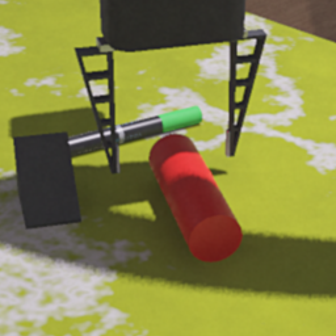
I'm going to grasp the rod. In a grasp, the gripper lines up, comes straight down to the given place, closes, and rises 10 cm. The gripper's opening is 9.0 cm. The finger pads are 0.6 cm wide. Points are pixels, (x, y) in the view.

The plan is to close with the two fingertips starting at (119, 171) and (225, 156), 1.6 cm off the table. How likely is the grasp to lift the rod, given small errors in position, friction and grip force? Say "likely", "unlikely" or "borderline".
likely
